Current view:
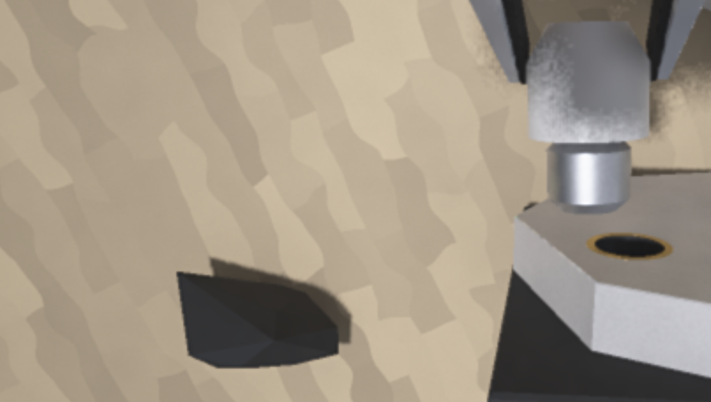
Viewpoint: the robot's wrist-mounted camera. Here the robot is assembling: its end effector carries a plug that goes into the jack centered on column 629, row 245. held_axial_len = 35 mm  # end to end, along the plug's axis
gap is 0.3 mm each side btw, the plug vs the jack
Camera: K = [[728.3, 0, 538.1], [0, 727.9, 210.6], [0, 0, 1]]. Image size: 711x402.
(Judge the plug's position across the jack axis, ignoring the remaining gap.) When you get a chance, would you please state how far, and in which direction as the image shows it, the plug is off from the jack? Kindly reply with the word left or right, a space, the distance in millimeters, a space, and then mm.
left 9.0 mm
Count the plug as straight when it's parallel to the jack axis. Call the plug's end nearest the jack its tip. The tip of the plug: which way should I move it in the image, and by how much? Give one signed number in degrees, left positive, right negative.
3.7°
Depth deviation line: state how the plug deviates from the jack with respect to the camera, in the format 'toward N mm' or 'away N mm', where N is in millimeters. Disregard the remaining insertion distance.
toward 29.2 mm
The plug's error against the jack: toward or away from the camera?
Toward
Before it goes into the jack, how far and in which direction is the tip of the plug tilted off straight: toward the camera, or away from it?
2.7° toward the camera
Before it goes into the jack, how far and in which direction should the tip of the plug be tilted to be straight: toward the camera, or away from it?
2.7° away from the camera
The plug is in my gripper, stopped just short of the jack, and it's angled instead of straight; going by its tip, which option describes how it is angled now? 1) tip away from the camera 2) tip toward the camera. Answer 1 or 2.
2
